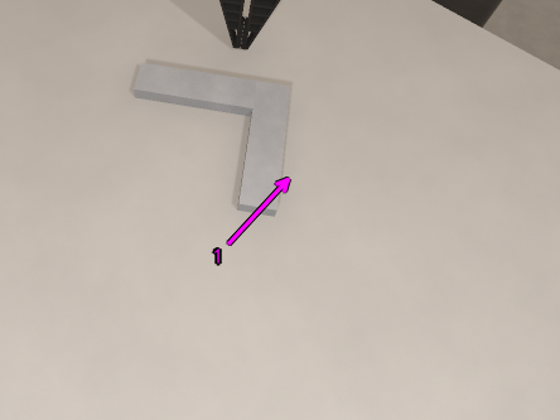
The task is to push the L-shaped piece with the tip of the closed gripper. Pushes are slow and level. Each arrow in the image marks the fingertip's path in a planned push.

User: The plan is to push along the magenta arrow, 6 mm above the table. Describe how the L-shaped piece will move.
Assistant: It slides, and turns counterclockwise by about 20° (seen from above).
